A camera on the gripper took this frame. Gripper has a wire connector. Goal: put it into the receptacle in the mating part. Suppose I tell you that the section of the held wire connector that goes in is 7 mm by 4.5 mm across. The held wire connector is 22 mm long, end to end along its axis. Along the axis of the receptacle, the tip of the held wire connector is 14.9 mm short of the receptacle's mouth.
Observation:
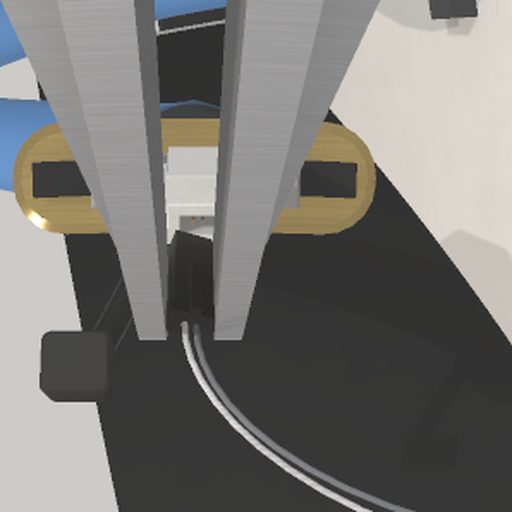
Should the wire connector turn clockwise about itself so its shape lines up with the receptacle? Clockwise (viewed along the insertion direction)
No
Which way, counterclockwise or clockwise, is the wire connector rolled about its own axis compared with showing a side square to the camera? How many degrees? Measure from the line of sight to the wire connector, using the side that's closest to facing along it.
19° clockwise
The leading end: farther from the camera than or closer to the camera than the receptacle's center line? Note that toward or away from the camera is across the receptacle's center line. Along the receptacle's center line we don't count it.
Closer
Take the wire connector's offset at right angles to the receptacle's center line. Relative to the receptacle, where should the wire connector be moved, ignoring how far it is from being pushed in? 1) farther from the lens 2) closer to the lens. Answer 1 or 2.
1
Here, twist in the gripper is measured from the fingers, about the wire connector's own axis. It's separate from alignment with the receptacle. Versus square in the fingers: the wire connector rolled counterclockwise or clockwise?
Clockwise
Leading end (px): (190, 242)
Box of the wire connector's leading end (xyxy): [168, 228, 212, 256]
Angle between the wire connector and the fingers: 65°
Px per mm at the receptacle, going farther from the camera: 3.9
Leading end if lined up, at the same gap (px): (198, 272)
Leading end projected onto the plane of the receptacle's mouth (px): (190, 196)
